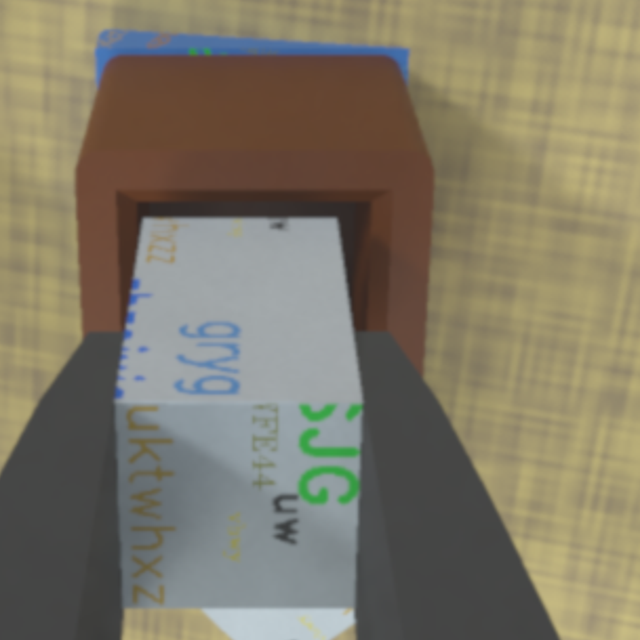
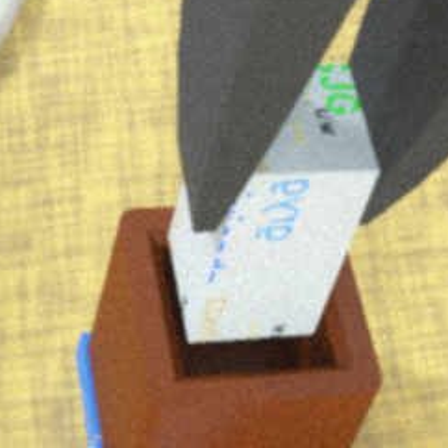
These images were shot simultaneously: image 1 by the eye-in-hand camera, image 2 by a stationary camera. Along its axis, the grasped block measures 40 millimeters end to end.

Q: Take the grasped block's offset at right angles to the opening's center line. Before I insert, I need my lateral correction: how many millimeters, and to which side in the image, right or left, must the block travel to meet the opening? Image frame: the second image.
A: 2.1 mm, right
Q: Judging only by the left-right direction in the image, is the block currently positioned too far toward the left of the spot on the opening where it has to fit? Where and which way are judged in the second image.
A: Yes
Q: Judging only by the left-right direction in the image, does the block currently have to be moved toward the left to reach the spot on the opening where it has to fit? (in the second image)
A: No
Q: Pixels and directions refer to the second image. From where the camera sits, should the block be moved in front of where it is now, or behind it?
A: in front
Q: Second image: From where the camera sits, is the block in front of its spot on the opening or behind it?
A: behind
